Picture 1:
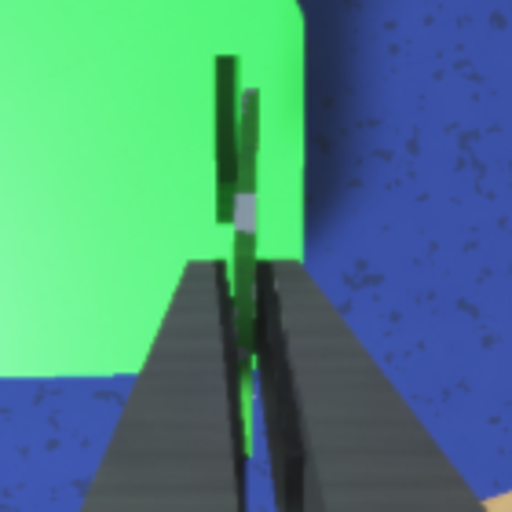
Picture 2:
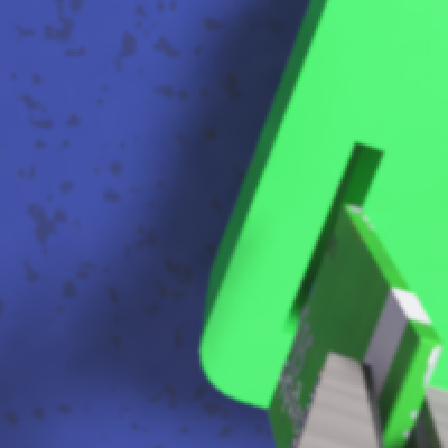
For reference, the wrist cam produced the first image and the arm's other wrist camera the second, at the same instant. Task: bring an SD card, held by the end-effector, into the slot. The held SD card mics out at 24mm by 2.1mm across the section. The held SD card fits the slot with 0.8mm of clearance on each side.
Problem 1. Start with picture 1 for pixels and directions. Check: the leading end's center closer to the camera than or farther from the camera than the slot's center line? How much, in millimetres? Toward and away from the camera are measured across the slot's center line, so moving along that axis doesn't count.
closer, 1.8 mm

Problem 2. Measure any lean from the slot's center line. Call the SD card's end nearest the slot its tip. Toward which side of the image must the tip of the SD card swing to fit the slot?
Left

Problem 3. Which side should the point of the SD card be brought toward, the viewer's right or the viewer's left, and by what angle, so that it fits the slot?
The viewer's left, 7°

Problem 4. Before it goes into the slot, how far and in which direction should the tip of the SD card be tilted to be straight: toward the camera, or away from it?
6° away from the camera

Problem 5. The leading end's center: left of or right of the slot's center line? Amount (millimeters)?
right, 2.3 mm

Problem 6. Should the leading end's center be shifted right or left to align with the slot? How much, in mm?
left, 2.3 mm
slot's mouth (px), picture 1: [228, 141]
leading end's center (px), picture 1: [250, 171]
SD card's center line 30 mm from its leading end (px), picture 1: [242, 346]
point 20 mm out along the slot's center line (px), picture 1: [237, 213]
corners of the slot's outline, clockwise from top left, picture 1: [213, 55], [241, 54], [242, 224], [215, 225]
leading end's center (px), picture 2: [313, 308]
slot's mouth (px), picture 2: [332, 242]
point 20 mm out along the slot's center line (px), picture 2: [341, 330]
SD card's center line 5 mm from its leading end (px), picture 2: [321, 329]
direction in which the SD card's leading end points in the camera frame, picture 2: [-0.16, -0.15, 0.98]
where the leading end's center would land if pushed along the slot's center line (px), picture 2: [310, 252]
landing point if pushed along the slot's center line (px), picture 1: [242, 127]

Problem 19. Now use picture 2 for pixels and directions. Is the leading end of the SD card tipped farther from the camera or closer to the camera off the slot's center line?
farther

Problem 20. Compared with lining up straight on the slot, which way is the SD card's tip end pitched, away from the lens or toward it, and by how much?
Away from the lens, 4°

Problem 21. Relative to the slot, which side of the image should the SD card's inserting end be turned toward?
Right

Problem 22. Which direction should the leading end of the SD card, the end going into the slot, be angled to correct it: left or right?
right
